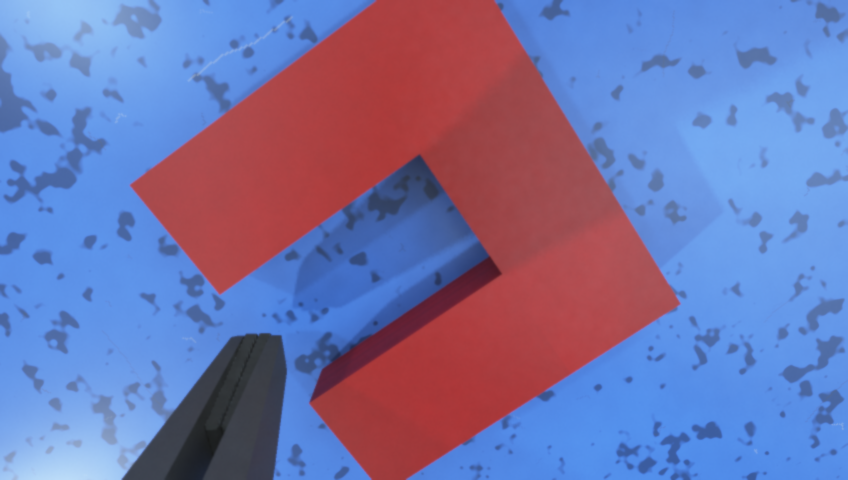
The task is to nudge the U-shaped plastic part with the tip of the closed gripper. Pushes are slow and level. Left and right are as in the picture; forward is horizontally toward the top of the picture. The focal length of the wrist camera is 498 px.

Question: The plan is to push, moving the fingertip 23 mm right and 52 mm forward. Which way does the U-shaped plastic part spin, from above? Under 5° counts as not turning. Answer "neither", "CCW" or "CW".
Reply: CW

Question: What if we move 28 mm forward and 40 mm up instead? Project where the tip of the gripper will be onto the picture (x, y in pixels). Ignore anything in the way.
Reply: (141, 262)

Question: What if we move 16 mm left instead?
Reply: (181, 349)
